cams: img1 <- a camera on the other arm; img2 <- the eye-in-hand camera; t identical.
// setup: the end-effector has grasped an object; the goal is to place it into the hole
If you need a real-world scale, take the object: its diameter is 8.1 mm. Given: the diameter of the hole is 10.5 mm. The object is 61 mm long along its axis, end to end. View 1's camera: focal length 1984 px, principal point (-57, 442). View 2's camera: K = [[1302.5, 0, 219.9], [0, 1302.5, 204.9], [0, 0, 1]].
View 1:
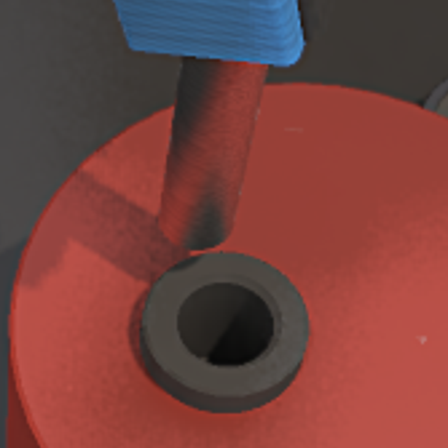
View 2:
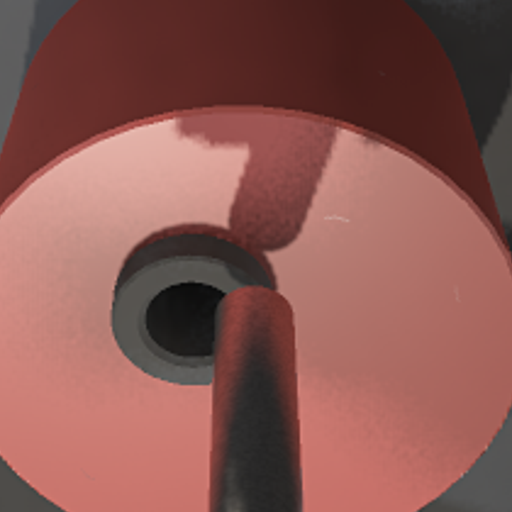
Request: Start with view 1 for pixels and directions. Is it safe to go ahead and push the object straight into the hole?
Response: Not yet. Shift the object 5.3 mm to the right and 7.6 mm nearer to the camera. Then push it straight in.
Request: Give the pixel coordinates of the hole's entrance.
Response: (226, 320)
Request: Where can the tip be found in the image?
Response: (196, 218)
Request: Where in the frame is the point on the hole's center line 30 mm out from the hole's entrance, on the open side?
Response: (260, 166)
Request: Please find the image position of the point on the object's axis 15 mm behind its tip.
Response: (210, 138)
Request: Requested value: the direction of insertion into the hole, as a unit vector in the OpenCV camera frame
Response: [0.02, 0.43, 0.90]
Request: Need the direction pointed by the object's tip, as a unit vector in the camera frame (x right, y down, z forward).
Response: [0.02, 0.43, 0.90]
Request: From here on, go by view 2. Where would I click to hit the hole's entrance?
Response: (192, 324)
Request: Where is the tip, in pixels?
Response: (254, 318)
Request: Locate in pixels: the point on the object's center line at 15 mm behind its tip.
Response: (255, 416)
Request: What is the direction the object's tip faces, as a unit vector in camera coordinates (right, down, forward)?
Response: [0.02, -0.53, 0.85]
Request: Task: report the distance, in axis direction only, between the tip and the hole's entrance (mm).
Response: 7.2
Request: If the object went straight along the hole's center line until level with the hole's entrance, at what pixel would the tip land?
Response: (253, 277)
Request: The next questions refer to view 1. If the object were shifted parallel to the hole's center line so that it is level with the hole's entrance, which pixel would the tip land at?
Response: (190, 252)
